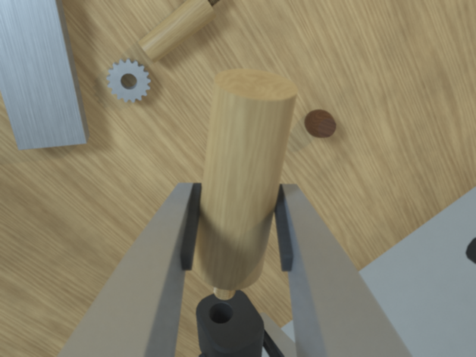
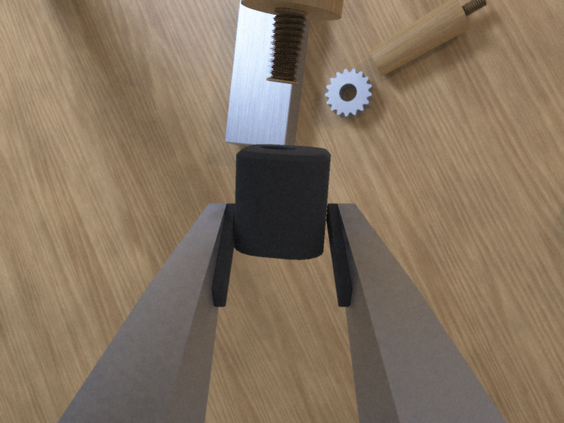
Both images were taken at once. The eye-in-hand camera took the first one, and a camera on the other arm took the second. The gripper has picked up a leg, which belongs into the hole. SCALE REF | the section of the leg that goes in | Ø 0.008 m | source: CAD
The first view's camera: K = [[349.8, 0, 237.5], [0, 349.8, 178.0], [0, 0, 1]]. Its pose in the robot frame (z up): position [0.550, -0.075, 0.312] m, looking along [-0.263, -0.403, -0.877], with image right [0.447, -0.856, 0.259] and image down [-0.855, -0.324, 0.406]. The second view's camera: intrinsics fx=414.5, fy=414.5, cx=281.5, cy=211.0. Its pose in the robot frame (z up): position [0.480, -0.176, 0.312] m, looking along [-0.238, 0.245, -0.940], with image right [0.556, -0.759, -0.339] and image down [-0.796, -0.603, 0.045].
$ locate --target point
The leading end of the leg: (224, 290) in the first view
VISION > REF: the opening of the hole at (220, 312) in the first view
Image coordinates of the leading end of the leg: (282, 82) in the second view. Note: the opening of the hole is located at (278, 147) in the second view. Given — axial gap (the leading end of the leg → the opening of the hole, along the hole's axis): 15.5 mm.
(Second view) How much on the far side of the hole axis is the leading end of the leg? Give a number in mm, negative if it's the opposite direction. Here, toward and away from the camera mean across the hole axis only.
-2.4

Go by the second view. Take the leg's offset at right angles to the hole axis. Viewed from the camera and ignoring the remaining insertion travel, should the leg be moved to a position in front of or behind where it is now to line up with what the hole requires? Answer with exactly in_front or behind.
behind

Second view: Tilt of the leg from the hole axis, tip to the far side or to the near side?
Far side

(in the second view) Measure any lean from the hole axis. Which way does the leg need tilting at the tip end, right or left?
Right

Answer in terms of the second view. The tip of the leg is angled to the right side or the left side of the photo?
It is angled to the left side.
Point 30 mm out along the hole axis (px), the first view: (219, 258)
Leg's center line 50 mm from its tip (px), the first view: (241, 176)
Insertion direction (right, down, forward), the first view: [-0.01, 0.82, 0.57]
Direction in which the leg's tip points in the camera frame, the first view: [-0.12, 0.81, 0.58]
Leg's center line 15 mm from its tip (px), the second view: (290, 13)
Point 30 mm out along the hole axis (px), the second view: (284, 18)
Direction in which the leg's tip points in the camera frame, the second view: [-0.13, 0.94, 0.31]
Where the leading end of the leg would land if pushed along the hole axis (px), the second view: (279, 148)
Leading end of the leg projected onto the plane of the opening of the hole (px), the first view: (224, 317)
